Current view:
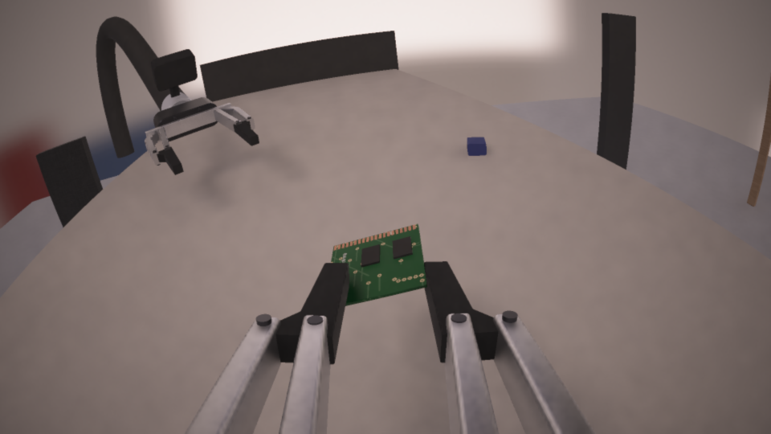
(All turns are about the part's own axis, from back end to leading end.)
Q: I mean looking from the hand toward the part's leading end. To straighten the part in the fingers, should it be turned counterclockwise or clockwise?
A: Clockwise
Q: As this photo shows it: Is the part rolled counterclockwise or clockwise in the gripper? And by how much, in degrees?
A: Counterclockwise, 17°
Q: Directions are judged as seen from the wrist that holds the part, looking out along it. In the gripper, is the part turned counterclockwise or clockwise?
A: Counterclockwise
